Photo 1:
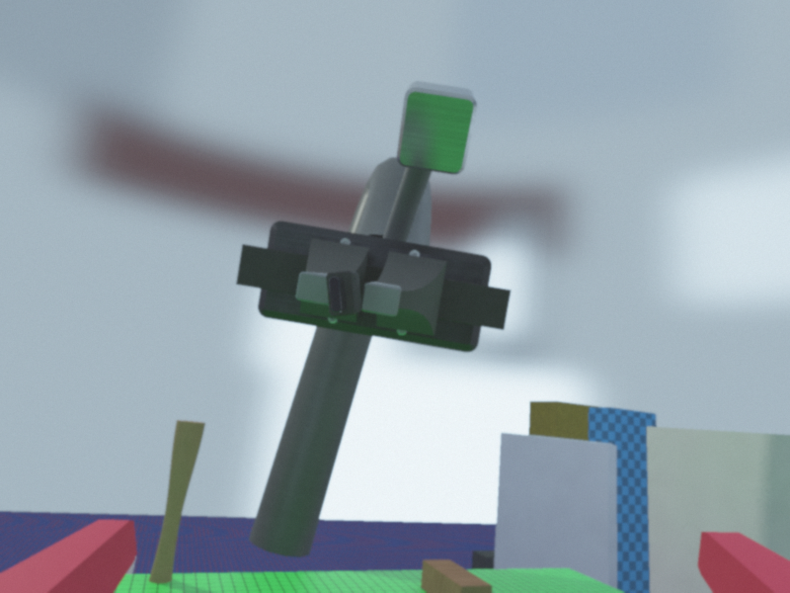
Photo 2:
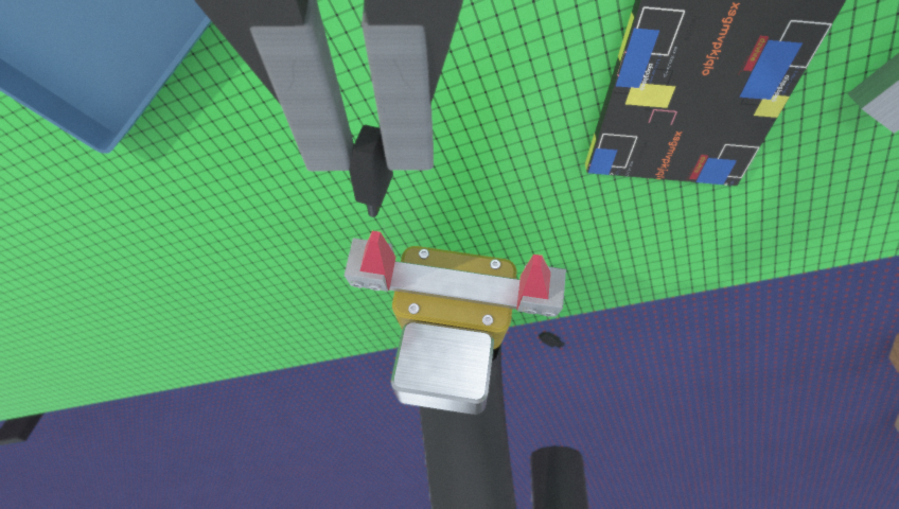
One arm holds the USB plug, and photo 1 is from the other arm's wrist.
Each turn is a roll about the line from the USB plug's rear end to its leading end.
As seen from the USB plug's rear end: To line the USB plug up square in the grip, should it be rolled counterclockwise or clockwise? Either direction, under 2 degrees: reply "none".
Counterclockwise
